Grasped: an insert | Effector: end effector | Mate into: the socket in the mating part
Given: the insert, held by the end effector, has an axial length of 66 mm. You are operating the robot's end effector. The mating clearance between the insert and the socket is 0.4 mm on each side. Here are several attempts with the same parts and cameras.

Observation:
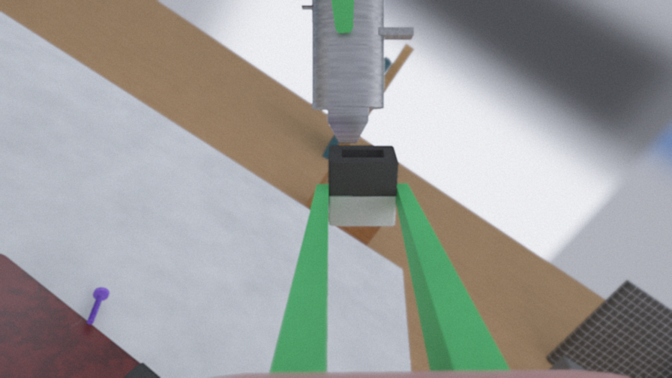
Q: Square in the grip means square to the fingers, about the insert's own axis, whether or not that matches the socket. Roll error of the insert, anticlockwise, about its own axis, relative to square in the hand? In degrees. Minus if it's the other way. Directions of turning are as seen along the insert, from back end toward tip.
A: 0
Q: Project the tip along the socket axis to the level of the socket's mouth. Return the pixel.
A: (348, 154)

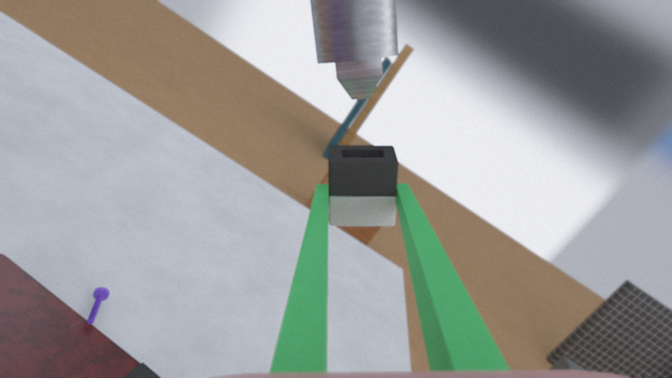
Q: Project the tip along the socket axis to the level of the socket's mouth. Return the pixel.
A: (359, 162)

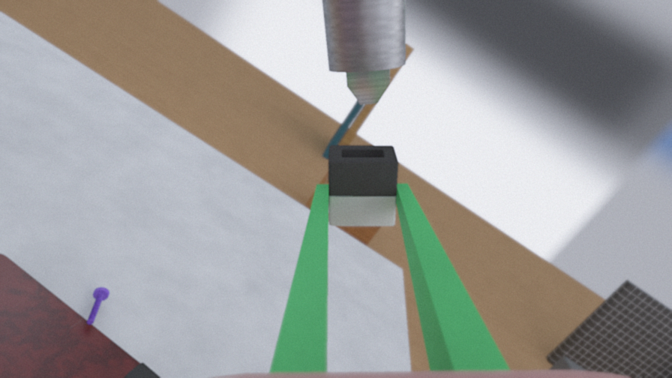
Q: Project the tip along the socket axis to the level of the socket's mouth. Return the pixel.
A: (367, 153)

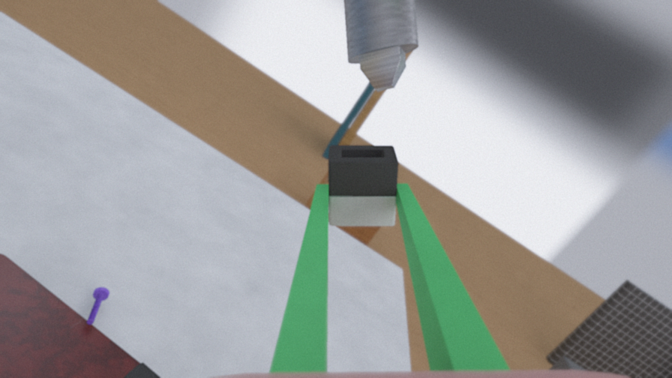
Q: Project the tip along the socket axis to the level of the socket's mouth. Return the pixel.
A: (381, 153)

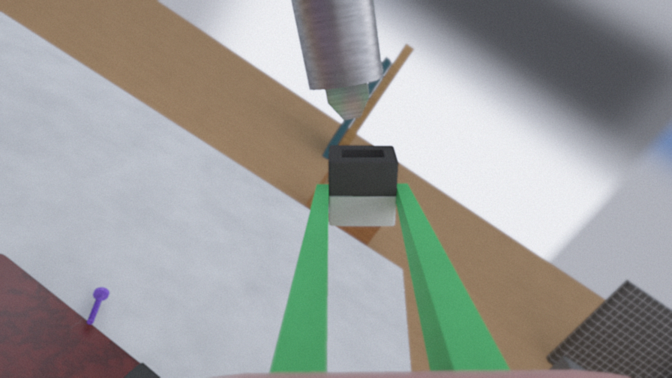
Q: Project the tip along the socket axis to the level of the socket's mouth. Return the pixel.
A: (351, 153)
